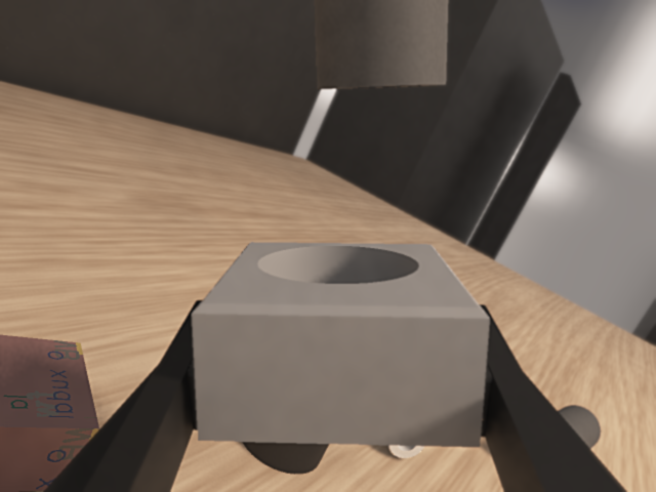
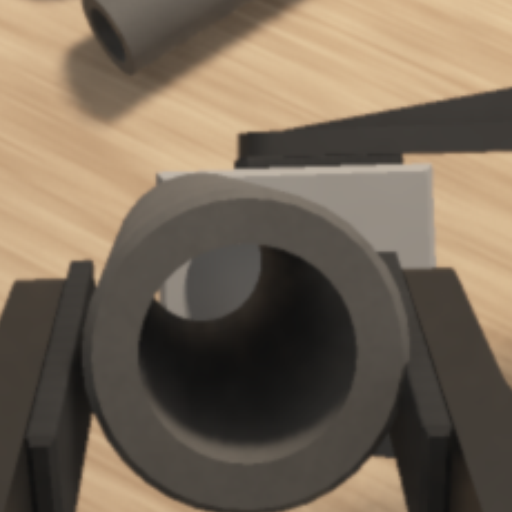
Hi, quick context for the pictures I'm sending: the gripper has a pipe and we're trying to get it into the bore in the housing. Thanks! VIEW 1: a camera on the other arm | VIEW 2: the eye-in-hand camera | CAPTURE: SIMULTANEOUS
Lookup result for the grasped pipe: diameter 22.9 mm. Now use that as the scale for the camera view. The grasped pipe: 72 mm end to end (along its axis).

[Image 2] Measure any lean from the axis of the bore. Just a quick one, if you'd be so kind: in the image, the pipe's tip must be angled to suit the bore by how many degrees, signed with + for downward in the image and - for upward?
+2°
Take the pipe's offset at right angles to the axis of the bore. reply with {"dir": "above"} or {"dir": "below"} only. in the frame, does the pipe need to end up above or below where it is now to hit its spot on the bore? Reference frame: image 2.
{"dir": "below"}
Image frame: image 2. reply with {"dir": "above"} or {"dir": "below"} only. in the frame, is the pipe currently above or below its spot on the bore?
{"dir": "above"}
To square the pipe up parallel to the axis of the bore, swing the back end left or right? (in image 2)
left
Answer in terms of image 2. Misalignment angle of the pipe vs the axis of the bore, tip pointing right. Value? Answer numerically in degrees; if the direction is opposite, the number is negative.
-3
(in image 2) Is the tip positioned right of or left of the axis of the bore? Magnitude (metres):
left, 0.0107 m
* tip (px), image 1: (380, 87)
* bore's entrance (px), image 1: (338, 262)
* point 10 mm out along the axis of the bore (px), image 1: (338, 205)
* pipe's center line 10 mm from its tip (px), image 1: (380, 27)
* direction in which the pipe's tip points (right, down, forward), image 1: [0.03, 0.96, 0.27]
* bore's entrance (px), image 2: (274, 296)
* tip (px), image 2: (201, 261)
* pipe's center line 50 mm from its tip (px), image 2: (227, 312)
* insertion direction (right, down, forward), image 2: [0.01, 0.04, 1.00]
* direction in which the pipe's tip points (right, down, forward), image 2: [-0.05, 0.00, 1.00]
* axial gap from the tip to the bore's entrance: 0.0300 m
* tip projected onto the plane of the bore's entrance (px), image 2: (204, 251)
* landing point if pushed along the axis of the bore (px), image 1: (376, 249)
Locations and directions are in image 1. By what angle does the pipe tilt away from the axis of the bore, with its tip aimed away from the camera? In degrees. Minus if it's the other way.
3
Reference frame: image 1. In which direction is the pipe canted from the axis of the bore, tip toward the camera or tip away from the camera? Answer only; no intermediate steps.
away
